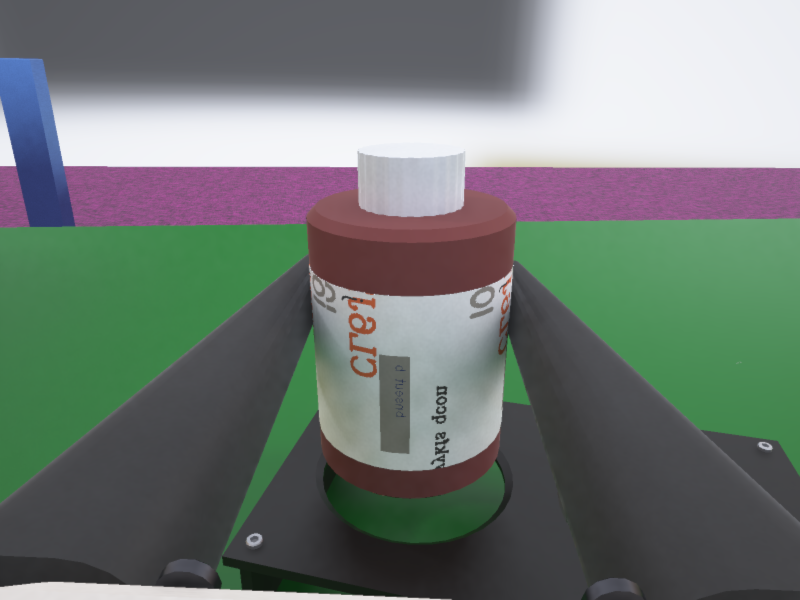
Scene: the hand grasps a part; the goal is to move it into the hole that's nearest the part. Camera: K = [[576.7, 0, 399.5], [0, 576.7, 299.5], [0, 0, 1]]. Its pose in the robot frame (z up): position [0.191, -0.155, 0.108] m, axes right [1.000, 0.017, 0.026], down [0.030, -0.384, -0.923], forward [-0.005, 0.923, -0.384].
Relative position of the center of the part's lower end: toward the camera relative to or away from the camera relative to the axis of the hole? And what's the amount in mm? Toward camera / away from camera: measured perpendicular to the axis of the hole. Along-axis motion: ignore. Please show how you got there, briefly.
Leading end at (410, 442), hole at (414, 469)
Gap along the axis ≈ 11.8 mm
Pushed straight in, it lands at (408, 478)
Its miss has a component of 9.2 px toward the camera
Scale that way ≈ 2.36 px/mm
Offset = 9.2 / 2.36 = 3.9 mm
Answer: toward, 3.9 mm
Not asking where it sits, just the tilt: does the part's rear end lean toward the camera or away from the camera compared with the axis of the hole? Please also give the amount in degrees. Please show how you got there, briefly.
If it were straight, the part would be seen about 54° from end-on
It's seen about 54° from end-on
Its rear end leans 54 - 54 = 0°
Answer: 0 degrees
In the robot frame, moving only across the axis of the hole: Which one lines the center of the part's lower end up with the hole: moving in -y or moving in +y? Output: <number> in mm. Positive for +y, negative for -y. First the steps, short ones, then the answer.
Move right ≈ 1.4 mm, along [1.00, -0.03, 0.00]
Move away from the camera ≈ 3.9 mm, along [0.03, 1.00, 0.00]
y: 1.4 × -0.03 + 3.9 × 1.0 = 3.9 mm
Answer: 3.9
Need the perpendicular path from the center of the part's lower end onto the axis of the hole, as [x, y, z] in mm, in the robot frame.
[1.5, 3.8, 0.0]
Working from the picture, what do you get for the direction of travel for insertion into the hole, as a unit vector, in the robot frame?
[0.00, 0.00, -1.00]
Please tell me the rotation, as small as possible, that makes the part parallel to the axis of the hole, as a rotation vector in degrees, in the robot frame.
[0, 2, 0]
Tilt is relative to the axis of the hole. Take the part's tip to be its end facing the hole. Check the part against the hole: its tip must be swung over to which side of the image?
Left
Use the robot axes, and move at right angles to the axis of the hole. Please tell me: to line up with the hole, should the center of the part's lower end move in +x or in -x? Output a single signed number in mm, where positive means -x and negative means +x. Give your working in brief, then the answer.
Move right ≈ 1.4 mm, along [1.00, -0.03, 0.00]
Move away from the camera ≈ 3.9 mm, along [0.03, 1.00, 0.00]
x: 1.4 × 1.0 + 3.9 × 0.03 = 1.5 mm
Answer: -1.5
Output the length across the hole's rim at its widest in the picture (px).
182 px
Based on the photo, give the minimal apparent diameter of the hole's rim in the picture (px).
120 px
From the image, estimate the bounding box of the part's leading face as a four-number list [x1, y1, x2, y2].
[329, 399, 490, 498]
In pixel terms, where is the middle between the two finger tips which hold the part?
(411, 278)
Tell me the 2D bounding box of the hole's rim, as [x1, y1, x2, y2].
[323, 417, 505, 537]
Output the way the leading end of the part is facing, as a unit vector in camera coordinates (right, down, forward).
[0.00, 0.92, 0.38]
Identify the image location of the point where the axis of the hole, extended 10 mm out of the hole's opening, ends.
(415, 439)
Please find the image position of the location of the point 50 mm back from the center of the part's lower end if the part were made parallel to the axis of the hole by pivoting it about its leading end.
(416, 266)
